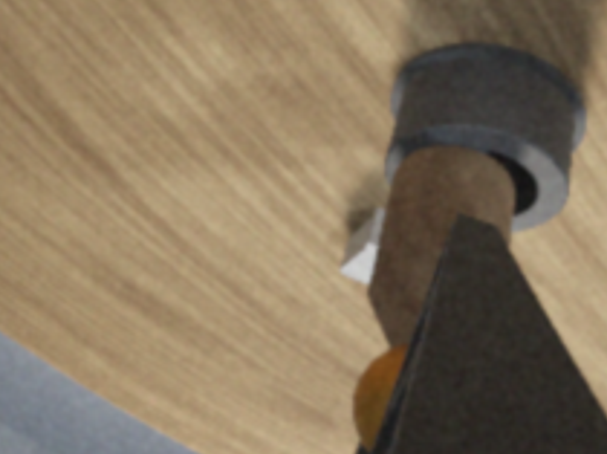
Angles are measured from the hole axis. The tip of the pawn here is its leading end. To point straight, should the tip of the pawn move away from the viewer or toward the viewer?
toward
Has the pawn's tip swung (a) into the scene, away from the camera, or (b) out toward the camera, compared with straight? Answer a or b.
a
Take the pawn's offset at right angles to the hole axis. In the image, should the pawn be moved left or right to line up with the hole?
Right
